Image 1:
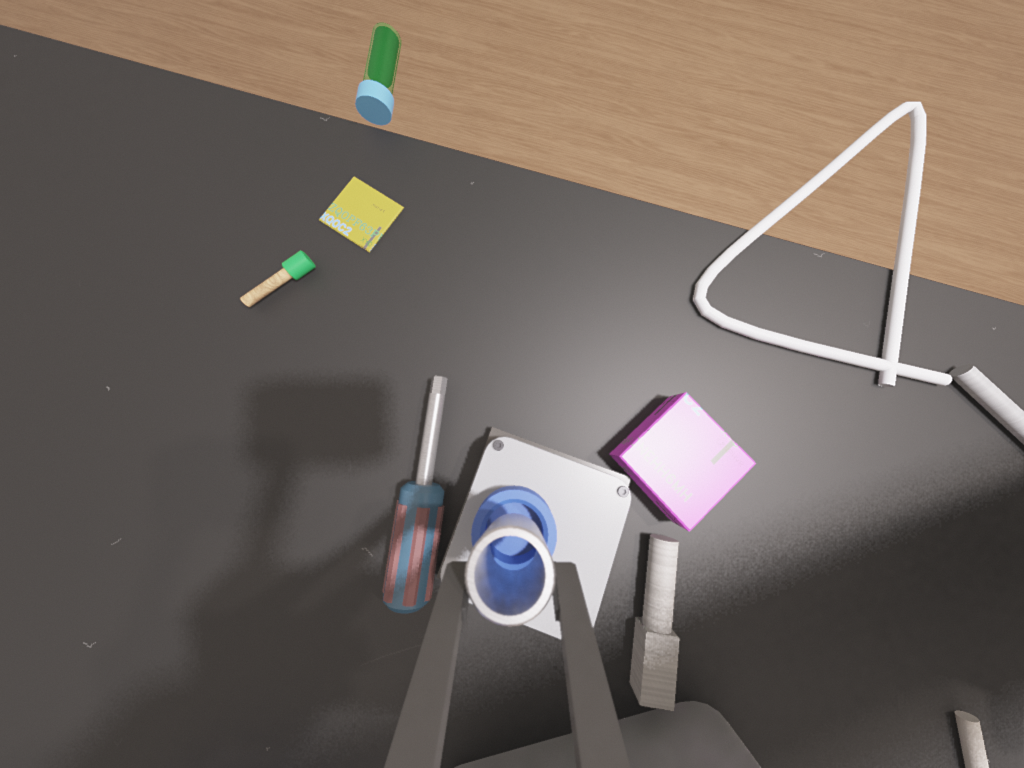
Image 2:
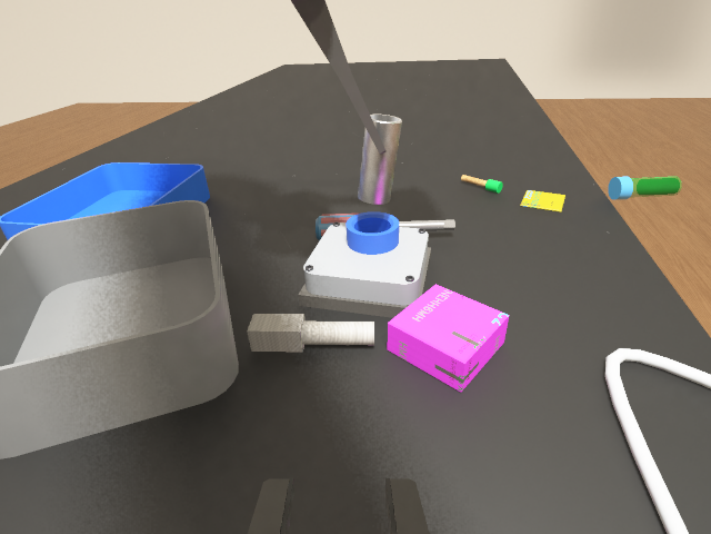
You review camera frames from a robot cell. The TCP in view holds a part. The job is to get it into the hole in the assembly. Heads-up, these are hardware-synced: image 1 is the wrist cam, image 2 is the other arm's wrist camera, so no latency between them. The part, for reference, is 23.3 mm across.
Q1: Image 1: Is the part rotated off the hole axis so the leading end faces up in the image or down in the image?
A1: down
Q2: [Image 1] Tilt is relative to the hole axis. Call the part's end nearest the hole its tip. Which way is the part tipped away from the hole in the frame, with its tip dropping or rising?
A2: dropping
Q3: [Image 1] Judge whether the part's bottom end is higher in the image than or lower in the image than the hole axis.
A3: higher
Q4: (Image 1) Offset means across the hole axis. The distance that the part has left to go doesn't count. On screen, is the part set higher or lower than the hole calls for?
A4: higher
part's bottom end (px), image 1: [513, 544]
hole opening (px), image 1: [514, 534]
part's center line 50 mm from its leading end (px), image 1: [510, 570]
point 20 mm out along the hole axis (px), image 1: [513, 547]
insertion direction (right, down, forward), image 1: [0.00, 0.16, 0.99]
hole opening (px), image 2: [372, 223]
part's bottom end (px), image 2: [373, 197]
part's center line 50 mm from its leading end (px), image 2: [383, 125]
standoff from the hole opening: 20 mm
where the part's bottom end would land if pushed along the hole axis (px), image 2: [374, 222]
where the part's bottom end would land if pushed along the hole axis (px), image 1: [513, 531]
